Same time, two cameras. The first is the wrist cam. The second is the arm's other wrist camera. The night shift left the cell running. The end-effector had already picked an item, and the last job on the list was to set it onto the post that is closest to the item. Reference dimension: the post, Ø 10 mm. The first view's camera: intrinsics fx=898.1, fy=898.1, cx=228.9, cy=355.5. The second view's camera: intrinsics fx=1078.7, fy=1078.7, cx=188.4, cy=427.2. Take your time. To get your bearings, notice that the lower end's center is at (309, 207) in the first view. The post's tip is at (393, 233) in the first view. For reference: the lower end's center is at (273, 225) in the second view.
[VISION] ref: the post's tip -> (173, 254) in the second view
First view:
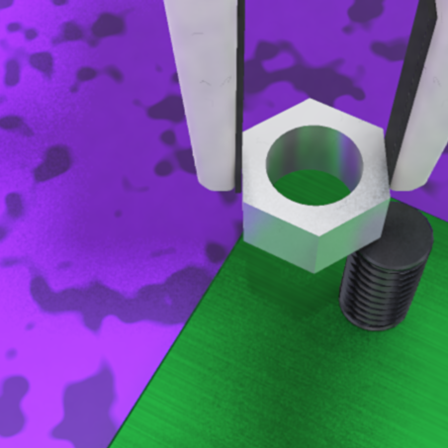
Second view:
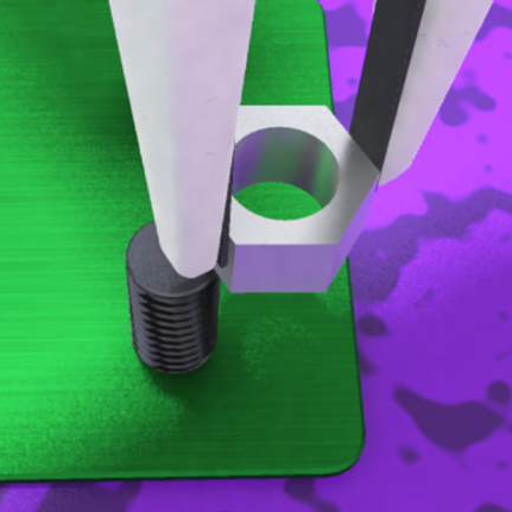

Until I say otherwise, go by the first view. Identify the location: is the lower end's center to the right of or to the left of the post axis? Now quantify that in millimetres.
Left, 10.5 mm
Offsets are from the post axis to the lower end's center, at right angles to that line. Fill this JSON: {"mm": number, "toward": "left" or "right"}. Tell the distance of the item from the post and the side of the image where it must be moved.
{"mm": 10.5, "toward": "right"}
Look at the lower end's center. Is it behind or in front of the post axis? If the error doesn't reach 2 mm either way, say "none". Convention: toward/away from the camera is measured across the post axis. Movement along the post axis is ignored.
none
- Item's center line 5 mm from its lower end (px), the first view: (312, 182)
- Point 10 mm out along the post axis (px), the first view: (408, 185)
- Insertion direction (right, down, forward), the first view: [0.01, 0.41, 0.91]
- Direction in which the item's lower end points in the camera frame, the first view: [0.02, 0.41, 0.91]
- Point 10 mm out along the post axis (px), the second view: (172, 194)
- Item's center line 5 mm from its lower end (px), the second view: (278, 195)
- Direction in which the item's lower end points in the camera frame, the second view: [-0.02, 0.42, 0.91]
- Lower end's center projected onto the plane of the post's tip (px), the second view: (272, 233)
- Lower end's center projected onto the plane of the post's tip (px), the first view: (308, 213)
